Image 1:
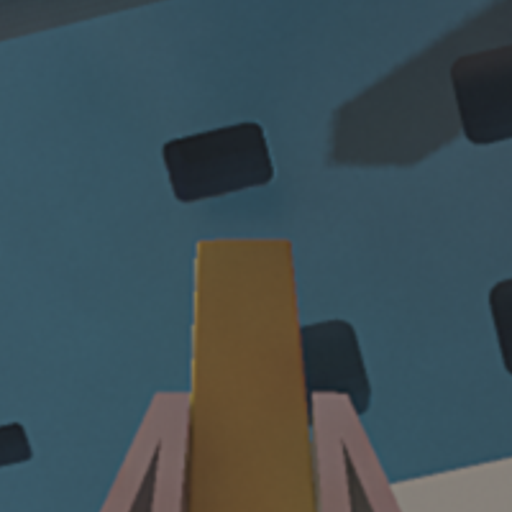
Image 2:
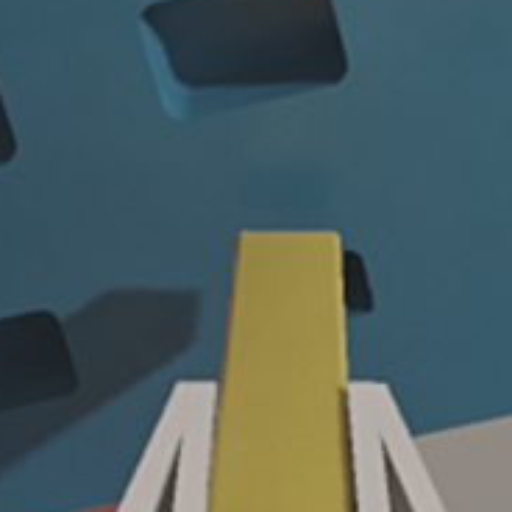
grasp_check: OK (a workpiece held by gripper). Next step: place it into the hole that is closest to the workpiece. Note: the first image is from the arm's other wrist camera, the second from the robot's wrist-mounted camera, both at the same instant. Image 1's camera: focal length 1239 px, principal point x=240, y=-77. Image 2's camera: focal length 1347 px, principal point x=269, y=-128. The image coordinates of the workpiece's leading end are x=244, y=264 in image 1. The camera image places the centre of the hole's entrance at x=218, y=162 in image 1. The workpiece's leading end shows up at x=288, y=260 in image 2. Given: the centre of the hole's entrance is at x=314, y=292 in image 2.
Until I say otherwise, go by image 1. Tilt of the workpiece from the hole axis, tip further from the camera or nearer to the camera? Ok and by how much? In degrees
3° nearer
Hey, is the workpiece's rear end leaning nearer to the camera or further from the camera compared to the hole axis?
further
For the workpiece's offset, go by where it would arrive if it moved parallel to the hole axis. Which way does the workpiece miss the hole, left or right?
right
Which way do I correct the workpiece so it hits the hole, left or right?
left
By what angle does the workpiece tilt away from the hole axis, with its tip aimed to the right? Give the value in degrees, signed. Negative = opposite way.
-1
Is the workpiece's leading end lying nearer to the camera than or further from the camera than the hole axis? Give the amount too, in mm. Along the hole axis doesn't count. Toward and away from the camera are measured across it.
8.0 mm further
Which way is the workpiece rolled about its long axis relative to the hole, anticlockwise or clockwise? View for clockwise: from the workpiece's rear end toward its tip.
clockwise
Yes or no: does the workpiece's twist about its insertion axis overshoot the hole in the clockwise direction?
Yes
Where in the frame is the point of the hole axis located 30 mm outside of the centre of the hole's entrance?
x=210, y=311
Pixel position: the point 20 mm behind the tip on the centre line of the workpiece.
x=247, y=388
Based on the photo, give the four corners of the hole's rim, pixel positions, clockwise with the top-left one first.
x=160, y=143, x=259, y=119, x=277, y=181, x=178, y=204
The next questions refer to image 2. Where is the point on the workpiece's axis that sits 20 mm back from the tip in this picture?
x=285, y=373
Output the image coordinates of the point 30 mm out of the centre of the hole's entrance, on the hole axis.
x=323, y=487
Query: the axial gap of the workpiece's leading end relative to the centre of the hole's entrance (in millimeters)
7.7
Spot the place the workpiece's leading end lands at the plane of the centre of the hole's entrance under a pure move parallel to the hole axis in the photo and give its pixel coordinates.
x=288, y=222
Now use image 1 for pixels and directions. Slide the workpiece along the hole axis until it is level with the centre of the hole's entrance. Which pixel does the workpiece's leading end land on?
x=244, y=229
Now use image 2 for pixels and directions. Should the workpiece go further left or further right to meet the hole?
right
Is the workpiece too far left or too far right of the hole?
left
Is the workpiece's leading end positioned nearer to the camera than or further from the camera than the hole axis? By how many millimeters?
8.2 mm nearer
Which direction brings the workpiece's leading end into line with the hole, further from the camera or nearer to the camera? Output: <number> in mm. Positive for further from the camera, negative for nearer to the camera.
8.2
